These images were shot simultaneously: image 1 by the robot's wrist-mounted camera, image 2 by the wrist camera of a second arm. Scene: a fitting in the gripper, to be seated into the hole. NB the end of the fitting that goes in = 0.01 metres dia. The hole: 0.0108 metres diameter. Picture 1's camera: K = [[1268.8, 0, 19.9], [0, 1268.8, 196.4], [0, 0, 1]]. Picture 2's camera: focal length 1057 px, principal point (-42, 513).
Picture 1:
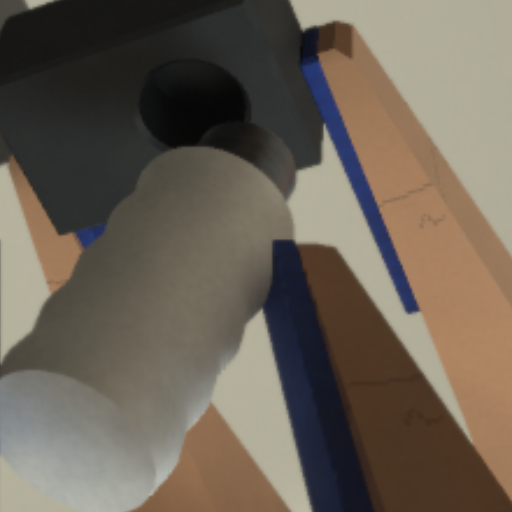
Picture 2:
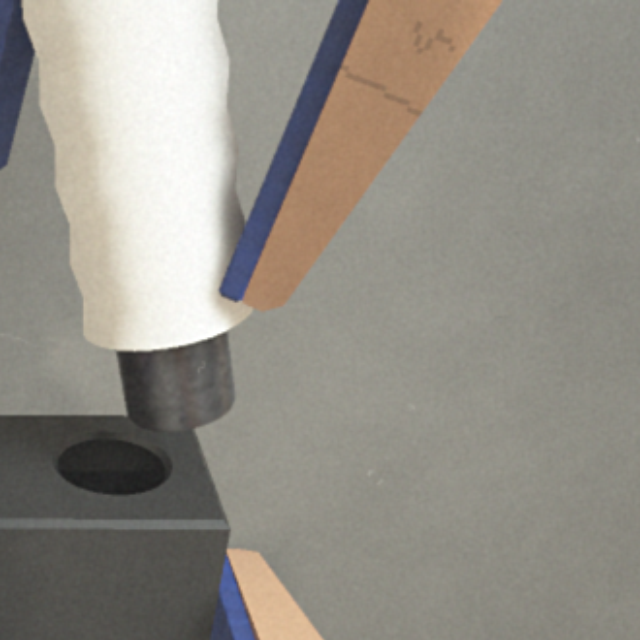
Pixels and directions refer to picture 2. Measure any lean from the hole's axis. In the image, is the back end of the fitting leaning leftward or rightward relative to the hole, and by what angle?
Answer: Leftward, 15°
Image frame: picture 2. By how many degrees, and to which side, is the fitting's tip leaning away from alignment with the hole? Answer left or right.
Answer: 15 degrees, right
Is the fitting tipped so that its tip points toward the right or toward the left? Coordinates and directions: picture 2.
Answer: Its tip points toward the right.
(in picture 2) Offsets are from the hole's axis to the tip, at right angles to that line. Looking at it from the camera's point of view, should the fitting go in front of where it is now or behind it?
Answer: behind
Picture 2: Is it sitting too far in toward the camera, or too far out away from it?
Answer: Too far in toward the camera
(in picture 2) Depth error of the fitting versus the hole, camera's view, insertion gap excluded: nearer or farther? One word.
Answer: nearer
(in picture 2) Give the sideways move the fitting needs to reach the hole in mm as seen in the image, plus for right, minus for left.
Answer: -5.9 mm
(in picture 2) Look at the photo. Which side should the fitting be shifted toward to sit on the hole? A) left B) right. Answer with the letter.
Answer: A
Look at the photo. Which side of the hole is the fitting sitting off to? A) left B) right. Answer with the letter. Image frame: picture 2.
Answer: B
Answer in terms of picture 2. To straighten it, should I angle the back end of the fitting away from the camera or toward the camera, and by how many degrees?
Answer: Toward the camera, 3 degrees
